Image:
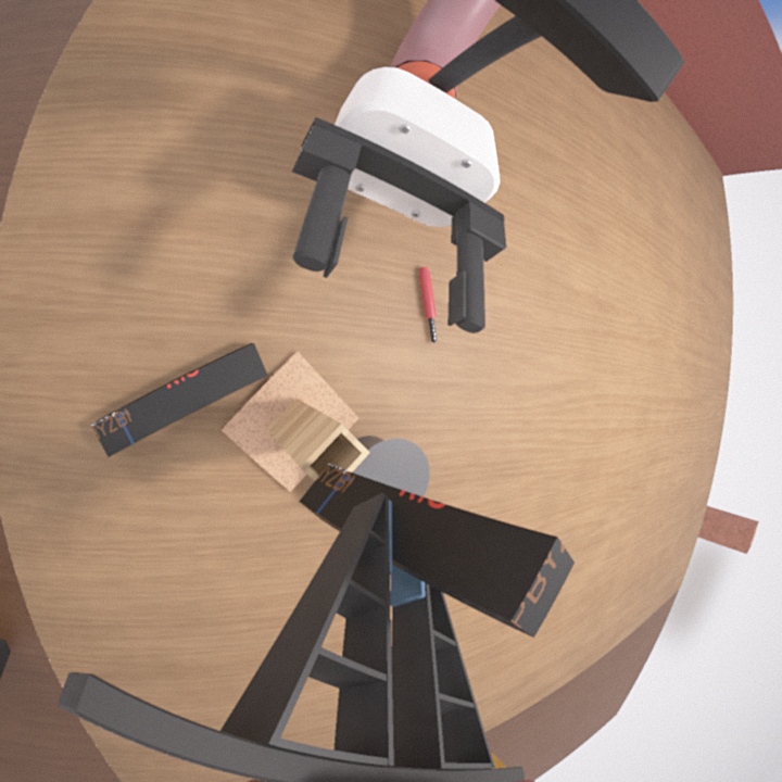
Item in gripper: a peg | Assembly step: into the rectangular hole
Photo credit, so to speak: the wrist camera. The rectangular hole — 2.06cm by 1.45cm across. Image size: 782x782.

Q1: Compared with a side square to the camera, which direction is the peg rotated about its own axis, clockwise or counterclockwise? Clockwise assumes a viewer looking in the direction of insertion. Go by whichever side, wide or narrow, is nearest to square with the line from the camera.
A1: clockwise

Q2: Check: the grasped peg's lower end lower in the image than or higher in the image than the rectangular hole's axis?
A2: lower

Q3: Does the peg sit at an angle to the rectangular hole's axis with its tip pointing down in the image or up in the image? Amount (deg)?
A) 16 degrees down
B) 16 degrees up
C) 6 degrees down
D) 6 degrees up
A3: C

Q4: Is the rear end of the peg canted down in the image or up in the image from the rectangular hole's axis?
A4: up

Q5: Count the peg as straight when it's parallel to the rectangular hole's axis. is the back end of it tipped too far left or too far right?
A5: right

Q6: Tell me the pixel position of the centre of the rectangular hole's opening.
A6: (335, 460)

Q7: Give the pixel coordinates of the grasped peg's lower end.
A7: (325, 492)

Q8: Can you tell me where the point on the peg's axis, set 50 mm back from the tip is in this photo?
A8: (395, 526)

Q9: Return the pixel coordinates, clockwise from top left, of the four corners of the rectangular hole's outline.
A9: (341, 432), (362, 453), (330, 487), (308, 467)

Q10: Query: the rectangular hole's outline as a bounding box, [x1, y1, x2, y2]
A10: [308, 432, 362, 487]

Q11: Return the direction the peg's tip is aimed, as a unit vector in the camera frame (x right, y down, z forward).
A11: [-0.58, 0.00, 0.82]

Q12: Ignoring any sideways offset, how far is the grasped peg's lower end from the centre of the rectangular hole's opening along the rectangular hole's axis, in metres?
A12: 0.0065 m

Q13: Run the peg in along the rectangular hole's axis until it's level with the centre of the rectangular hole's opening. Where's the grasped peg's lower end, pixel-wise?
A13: (320, 487)

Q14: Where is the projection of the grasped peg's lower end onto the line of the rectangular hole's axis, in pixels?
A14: (341, 464)
